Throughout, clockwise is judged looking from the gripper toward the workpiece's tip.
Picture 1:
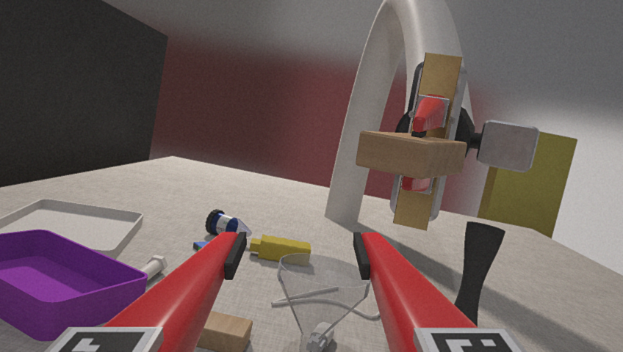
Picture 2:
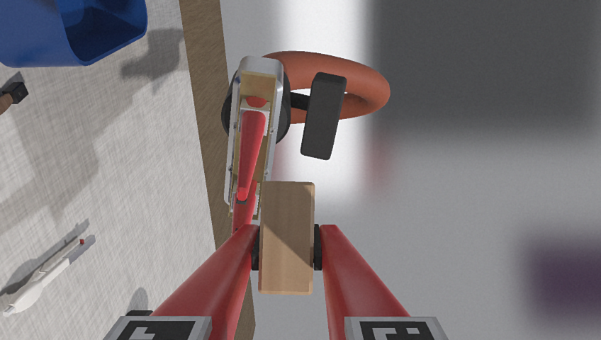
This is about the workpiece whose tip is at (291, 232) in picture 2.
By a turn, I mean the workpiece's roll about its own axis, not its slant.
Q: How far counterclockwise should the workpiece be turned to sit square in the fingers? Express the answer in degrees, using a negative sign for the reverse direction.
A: 1.4
